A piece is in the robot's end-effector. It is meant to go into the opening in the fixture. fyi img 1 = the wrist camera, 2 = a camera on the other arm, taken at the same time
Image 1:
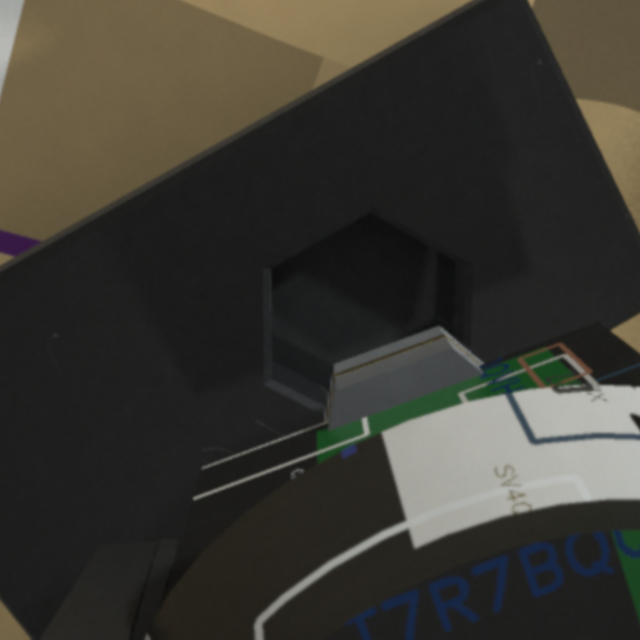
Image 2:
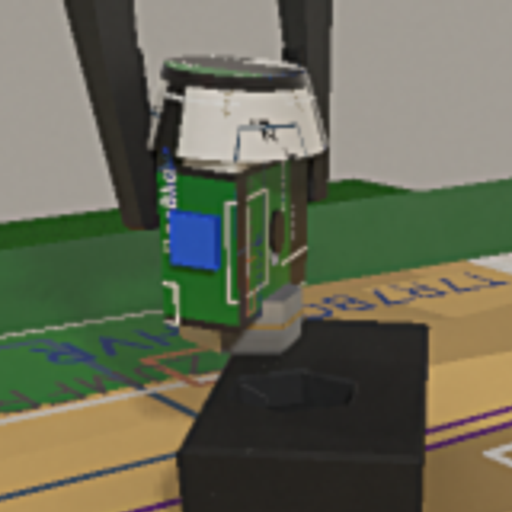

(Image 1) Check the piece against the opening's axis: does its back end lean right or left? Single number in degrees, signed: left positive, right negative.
0
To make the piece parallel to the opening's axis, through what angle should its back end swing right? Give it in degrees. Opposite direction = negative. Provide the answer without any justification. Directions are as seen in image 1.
0
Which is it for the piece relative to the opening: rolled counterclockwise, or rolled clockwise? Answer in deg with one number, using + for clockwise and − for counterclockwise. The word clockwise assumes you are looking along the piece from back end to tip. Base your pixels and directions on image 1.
+10
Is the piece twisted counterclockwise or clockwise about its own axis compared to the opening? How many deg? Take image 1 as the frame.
clockwise, 10°
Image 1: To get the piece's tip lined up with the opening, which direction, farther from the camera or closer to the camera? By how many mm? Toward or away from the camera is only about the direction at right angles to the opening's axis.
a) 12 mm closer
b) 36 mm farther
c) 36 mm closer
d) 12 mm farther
a
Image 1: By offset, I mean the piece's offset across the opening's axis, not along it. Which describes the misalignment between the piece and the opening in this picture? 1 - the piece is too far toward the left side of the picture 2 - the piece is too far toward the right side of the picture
2
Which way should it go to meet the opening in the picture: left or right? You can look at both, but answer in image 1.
Left
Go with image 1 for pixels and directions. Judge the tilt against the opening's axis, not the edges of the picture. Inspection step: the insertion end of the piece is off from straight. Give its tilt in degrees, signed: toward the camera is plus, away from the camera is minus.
-3°
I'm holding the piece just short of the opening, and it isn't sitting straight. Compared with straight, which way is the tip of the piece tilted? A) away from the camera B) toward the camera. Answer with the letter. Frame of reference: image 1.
A
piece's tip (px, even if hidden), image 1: (416, 426)
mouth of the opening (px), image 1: (369, 324)
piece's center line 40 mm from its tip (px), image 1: (476, 609)
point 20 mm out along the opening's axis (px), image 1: (384, 376)
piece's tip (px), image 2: (241, 338)
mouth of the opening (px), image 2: (294, 389)
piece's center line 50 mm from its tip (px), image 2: (237, 89)
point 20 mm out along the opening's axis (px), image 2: (290, 301)
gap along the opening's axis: 11 mm
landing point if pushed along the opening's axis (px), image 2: (244, 386)
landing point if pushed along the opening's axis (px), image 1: (404, 393)
